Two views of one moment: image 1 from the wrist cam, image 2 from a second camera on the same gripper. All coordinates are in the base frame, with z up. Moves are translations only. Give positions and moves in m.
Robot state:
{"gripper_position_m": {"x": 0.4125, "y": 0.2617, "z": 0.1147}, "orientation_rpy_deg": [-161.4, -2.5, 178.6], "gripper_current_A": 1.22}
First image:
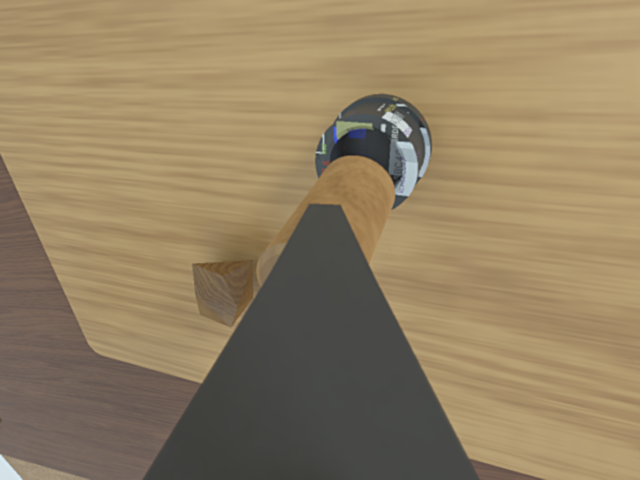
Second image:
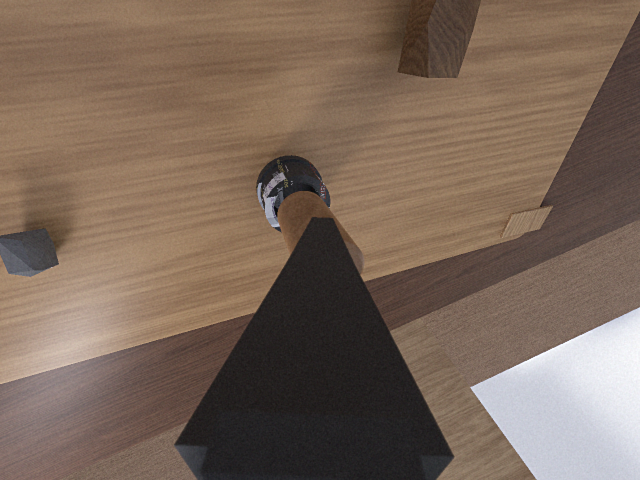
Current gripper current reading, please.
1.22 A

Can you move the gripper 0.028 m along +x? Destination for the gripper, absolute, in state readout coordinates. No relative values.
{"x": 0.4405, "y": 0.2617, "z": 0.1147}
